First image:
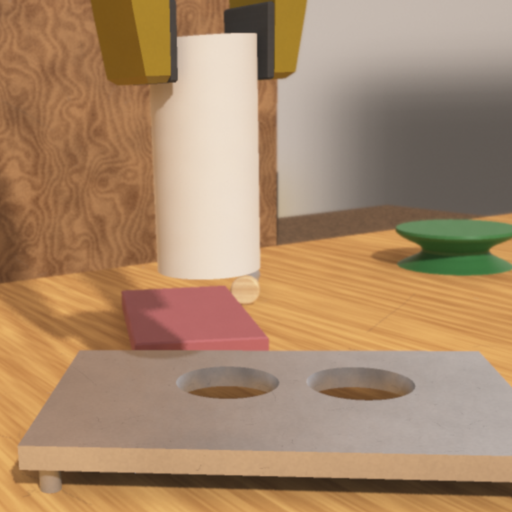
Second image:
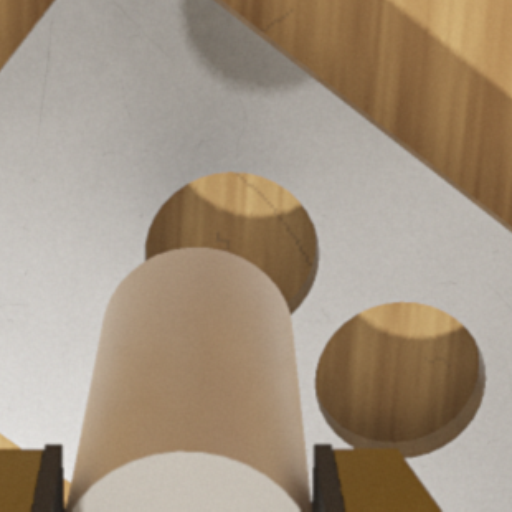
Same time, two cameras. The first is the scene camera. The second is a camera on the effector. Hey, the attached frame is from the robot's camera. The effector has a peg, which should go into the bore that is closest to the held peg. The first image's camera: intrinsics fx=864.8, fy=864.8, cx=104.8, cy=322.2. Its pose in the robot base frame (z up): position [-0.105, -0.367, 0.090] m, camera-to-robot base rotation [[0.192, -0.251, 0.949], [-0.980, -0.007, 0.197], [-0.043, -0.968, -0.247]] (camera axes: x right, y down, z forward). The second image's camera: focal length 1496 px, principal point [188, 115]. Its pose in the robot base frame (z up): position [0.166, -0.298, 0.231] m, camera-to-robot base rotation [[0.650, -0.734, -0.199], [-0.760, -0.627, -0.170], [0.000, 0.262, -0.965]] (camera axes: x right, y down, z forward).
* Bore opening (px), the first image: [227, 381]
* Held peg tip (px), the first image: [208, 268]
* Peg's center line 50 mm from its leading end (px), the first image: [202, 57]
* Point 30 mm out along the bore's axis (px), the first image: [226, 268]
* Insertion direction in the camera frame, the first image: [0.04, 0.97, 0.25]
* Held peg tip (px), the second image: [197, 337]
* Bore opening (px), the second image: [231, 255]
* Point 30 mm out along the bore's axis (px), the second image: [238, 336]
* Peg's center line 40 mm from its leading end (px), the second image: [190, 493]
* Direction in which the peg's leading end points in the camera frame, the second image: [0.02, -0.27, 0.96]
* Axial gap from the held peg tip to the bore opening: 30.7 mm
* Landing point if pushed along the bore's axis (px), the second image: [196, 255]
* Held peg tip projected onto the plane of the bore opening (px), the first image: [210, 385]

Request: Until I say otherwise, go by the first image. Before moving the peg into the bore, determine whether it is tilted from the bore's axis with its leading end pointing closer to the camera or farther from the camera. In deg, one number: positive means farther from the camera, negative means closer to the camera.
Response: 1

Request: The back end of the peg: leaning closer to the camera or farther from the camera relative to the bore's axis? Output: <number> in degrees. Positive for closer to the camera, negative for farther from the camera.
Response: 1

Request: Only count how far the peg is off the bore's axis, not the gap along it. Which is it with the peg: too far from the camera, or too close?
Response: Too close to the camera, 3.1 mm.

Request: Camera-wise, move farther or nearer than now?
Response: Farther

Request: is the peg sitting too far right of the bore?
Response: no

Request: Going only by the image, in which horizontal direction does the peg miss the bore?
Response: Leftward

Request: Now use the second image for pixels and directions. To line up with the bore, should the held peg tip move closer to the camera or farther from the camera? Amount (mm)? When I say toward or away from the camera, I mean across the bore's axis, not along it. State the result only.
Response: Farther, 0.4 mm
